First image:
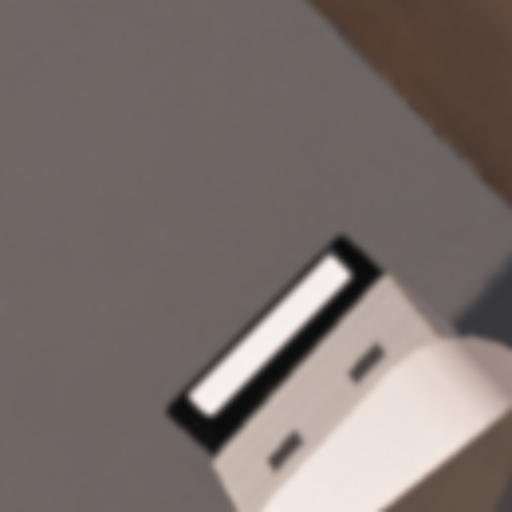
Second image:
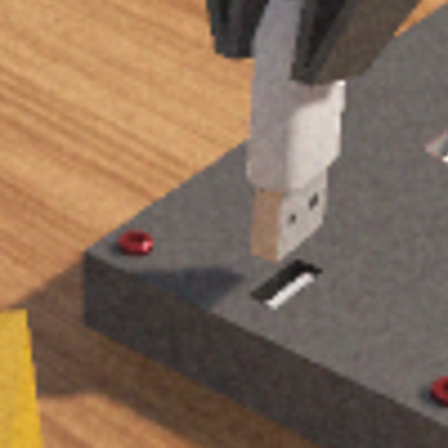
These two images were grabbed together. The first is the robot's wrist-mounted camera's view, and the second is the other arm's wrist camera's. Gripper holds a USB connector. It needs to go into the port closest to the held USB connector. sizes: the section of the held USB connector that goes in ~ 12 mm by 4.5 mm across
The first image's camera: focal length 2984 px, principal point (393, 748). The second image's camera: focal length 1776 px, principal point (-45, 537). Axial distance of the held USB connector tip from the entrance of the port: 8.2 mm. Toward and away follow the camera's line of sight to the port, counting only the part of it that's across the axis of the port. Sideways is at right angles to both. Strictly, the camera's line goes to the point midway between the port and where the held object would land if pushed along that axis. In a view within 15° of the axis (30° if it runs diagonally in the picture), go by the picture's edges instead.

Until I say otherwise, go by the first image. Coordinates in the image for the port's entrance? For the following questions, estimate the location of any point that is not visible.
(285, 353)

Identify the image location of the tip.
(332, 395)

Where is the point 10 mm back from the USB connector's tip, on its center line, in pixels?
(384, 472)

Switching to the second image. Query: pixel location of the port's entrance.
(285, 283)

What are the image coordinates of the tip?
(286, 239)

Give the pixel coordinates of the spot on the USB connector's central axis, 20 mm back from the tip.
(296, 114)

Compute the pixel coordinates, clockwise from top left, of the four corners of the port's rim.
(246, 296), (296, 258), (323, 270), (274, 309)

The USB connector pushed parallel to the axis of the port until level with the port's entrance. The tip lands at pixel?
(281, 286)

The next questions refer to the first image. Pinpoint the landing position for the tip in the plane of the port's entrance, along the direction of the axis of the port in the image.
(300, 338)

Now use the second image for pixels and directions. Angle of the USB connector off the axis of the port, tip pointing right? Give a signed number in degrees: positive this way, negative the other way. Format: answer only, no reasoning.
2

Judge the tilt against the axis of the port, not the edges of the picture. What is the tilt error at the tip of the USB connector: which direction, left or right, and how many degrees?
Right, 2°

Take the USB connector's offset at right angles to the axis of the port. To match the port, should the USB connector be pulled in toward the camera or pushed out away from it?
Pushed out

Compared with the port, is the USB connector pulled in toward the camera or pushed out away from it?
Pulled in

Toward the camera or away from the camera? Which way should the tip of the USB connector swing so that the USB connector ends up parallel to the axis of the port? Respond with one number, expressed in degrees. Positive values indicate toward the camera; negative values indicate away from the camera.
1

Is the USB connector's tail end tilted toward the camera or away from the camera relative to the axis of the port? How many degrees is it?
toward, 1 deg

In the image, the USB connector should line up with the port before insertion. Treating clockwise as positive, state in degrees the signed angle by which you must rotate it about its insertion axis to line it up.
+2°

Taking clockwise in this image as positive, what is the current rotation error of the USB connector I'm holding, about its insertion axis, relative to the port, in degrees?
-2°
